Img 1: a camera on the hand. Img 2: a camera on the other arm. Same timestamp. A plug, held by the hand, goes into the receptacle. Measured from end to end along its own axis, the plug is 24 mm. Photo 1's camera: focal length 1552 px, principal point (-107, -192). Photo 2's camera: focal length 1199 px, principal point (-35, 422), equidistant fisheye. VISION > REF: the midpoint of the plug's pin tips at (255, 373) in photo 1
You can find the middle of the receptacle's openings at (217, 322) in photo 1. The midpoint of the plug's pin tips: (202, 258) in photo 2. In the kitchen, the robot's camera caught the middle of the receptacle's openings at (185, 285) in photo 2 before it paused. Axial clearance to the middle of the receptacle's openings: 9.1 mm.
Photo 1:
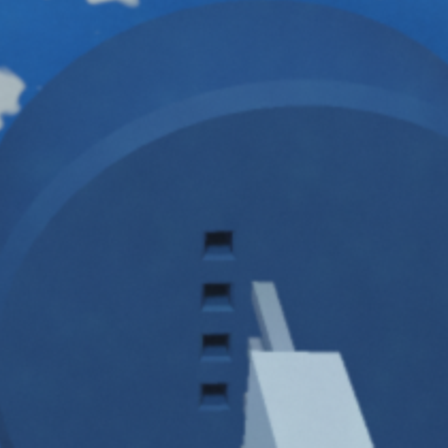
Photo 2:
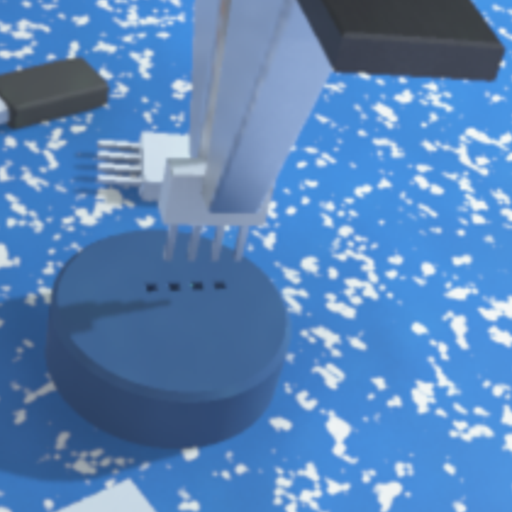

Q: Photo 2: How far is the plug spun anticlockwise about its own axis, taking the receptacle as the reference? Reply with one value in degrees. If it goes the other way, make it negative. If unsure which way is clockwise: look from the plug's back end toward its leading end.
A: -2
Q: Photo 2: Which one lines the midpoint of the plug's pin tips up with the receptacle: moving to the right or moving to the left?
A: Left
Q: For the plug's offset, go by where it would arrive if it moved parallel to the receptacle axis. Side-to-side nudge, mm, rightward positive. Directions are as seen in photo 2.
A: -2 mm
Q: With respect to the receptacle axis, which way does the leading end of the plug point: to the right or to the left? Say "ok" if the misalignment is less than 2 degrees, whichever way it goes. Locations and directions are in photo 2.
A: ok
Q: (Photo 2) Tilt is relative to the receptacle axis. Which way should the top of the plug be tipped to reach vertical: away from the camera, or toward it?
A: toward
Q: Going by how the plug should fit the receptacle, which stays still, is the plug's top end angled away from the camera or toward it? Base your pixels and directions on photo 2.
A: The top end is angled 2 degrees away from the camera.
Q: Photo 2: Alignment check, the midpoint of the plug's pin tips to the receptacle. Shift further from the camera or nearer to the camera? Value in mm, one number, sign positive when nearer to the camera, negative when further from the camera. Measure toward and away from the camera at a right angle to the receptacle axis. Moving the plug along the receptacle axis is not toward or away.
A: 0
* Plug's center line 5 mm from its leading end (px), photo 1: (267, 416)
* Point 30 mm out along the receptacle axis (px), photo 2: (206, 177)
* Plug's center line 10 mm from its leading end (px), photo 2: (210, 221)
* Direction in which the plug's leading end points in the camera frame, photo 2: [-0.03, 0.67, 0.74]
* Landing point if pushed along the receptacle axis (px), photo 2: (195, 289)
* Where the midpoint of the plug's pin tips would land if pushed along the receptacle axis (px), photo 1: (233, 301)
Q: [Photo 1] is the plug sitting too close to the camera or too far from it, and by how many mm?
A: too close to the camera, 2 mm
